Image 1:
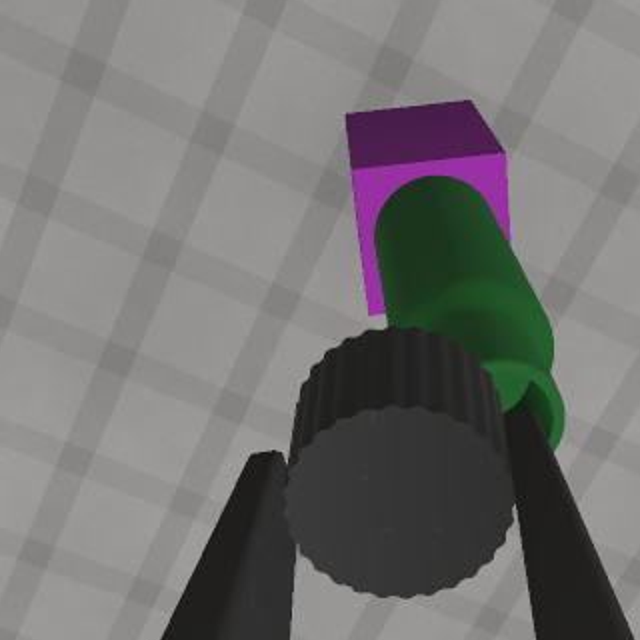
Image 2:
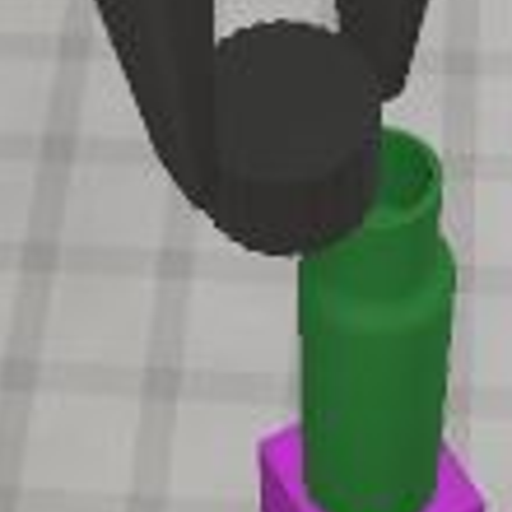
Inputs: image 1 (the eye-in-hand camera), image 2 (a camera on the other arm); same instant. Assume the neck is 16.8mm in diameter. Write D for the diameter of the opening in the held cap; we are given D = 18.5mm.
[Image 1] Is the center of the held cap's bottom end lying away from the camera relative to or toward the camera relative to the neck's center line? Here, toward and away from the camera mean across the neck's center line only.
toward

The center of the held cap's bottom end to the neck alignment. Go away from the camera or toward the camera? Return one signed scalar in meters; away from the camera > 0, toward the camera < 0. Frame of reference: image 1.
+0.005

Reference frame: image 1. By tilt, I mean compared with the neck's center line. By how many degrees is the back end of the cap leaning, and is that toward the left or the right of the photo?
4.8°, toward the left.

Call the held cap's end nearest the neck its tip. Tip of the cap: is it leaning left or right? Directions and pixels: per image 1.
Right.

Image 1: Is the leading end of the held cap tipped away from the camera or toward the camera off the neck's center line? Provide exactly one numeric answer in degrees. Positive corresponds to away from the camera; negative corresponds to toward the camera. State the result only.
-4.1

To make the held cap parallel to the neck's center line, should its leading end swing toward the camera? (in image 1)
no
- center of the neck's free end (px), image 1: (497, 424)
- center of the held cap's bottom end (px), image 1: (399, 419)
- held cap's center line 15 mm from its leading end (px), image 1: (399, 488)
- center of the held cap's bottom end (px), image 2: (288, 176)
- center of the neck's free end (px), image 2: (380, 174)
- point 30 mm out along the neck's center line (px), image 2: (384, 26)
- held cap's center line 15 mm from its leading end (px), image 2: (283, 115)
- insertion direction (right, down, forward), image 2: [0.06, 0.60, 0.80]
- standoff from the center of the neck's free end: 0.003 m
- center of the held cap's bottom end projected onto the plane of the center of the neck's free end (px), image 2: (288, 189)
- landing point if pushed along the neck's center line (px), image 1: (397, 409)

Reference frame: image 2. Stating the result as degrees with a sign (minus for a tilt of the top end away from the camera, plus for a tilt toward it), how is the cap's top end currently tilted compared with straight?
+6.2°
